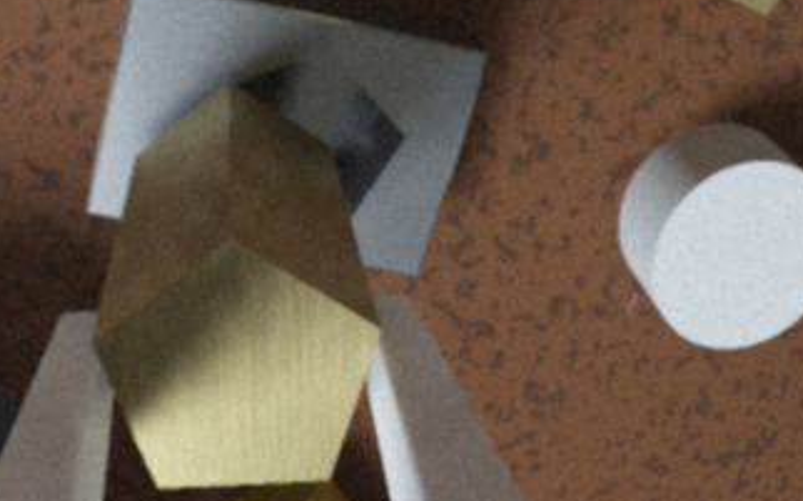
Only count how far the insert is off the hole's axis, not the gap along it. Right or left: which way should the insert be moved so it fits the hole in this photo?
right

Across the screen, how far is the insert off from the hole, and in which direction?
12.6 mm to the left

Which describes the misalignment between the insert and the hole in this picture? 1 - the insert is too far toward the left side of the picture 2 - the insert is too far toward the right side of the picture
1

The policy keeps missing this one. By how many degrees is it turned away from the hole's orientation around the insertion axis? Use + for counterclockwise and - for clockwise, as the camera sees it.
16°

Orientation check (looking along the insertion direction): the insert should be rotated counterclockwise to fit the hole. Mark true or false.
False

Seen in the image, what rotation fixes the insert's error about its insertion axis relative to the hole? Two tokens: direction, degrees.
clockwise 16

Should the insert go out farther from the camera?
No

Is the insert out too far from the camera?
Yes

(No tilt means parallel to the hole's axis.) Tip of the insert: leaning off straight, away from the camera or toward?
Away

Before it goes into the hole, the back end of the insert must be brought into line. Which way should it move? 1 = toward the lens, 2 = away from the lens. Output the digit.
2

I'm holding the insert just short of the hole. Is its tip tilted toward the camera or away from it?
Away from the camera.
